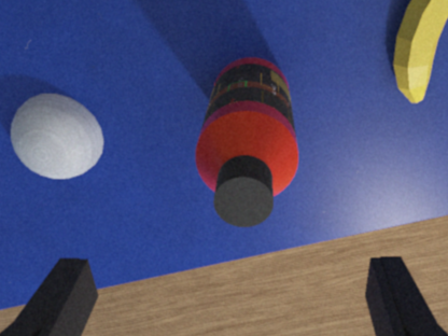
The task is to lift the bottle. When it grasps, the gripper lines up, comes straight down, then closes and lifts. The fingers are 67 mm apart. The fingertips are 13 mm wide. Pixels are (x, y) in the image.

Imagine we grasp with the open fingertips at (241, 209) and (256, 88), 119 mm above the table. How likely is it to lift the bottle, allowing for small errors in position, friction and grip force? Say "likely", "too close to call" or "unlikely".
likely
